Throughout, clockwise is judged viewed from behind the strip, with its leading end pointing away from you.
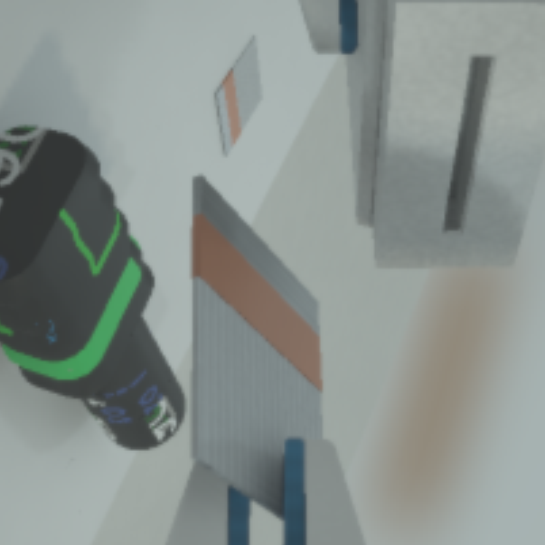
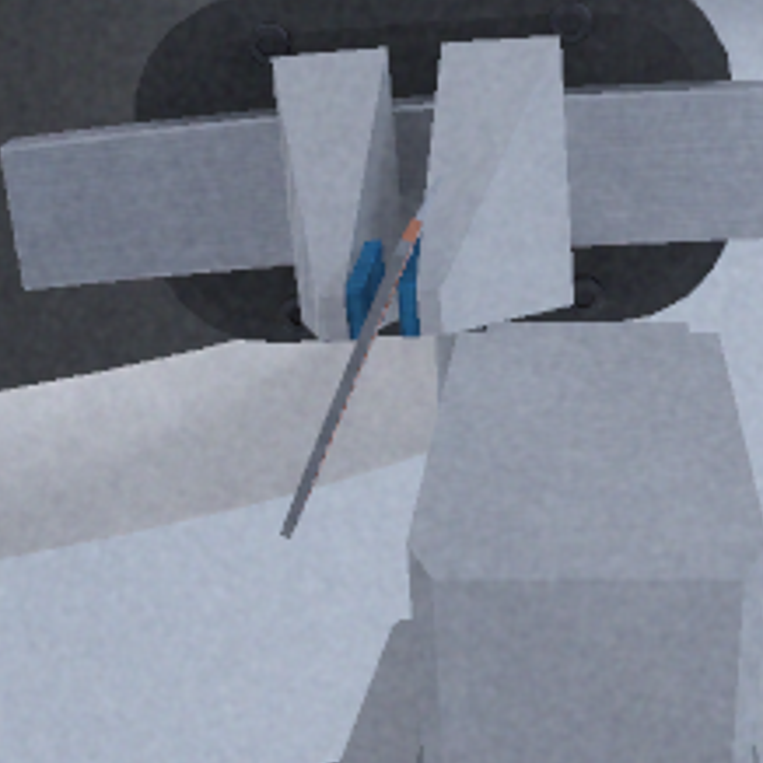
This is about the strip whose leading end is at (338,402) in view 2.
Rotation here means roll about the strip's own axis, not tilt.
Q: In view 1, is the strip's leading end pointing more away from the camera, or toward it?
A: away
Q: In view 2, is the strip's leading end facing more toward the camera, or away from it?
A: toward
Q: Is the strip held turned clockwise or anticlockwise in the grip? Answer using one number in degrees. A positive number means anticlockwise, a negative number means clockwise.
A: 27
